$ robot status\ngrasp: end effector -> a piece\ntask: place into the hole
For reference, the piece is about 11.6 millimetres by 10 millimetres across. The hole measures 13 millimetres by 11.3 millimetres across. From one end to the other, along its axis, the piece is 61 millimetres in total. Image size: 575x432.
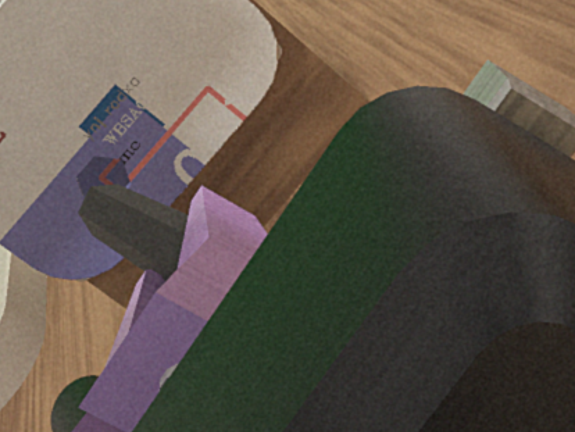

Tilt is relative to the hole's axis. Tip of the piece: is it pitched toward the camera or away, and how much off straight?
Away, 11°
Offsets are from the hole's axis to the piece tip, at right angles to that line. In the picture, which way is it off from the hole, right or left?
left
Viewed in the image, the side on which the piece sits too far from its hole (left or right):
Left
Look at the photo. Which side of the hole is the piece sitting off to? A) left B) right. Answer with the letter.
A
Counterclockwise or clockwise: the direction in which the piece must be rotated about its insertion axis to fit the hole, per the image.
clockwise
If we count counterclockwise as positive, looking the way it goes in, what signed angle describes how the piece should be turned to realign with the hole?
-10°
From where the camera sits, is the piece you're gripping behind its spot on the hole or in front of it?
In front
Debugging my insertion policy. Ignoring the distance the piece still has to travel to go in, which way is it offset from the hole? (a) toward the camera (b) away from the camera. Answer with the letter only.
a
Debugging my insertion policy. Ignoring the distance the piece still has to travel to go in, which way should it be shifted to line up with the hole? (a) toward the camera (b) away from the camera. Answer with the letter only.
b
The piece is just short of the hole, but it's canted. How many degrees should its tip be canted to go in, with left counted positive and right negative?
-13°
